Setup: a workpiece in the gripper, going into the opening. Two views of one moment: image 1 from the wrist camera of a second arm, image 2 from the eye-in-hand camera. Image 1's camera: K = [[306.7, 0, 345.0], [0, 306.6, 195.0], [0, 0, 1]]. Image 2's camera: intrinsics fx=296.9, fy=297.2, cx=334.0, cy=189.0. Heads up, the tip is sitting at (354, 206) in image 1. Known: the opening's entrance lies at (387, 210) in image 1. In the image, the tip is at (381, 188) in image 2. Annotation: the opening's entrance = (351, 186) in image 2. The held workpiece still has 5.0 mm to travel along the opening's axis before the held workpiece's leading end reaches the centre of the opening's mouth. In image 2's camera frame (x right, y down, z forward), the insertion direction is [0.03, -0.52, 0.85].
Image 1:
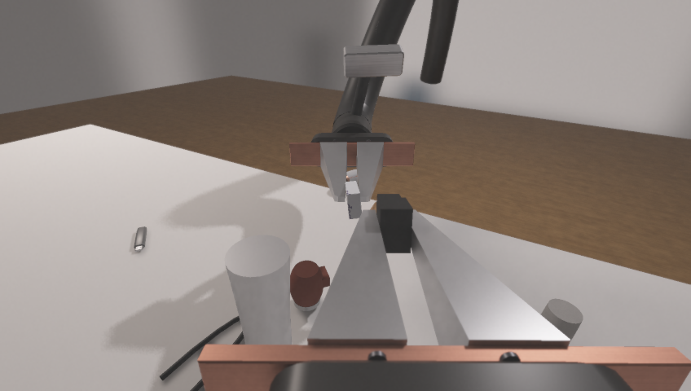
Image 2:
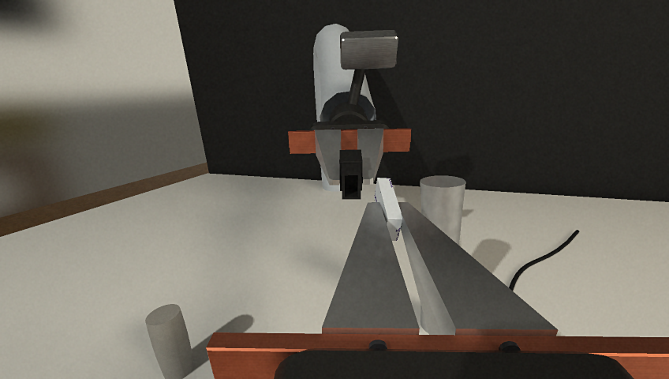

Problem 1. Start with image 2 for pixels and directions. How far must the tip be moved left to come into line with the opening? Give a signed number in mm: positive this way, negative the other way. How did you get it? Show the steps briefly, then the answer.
Tip at (381, 188), opening at (351, 186)
Gap along the axis ≈ 5.0 mm
Pushed straight in, it lands at (381, 184)
Its miss has a component of 29.6 px right
Scale that way ≈ 1.43 px/mm
Offset = 29.6 / 1.43 = 20.7 mm
Final answer: 20.7
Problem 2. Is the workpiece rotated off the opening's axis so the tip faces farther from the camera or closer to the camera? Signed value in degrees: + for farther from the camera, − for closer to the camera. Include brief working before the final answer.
If it were straight, the workpiece would be seen about 32° from end-on
It's seen about 34° from end-on
Its back end leans 34 - 32 = 2° farther from the camera, so its tip points closer to the camera
Final answer: -2
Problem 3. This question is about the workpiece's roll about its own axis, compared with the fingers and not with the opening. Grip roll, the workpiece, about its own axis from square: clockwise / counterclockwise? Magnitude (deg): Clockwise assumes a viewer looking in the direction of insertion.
Clockwise, 6°
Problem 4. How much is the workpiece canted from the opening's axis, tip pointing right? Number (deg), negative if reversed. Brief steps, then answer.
Tip at (381, 188)
30 mm back along its center line: (389, 215)
If it were straight, that would be at (387, 214)
The difference has a component of 1.7 px right
At about 1.69 px/mm, that's 1.7 / 1.69 = 1.0 mm
Its back end leans asin(1.0 / 30) = 2° that way, so its tip points left
Final answer: -2
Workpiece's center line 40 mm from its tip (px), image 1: (351, 192)
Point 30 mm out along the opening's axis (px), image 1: (382, 197)
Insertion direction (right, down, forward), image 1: [-0.01, 0.26, -0.96]
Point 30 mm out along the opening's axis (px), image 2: (352, 211)
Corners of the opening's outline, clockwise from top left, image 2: (344, 175), (358, 175), (358, 196), (344, 197)
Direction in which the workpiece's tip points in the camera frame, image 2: [-0.01, -0.55, 0.84]
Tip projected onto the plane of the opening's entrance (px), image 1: (354, 208)
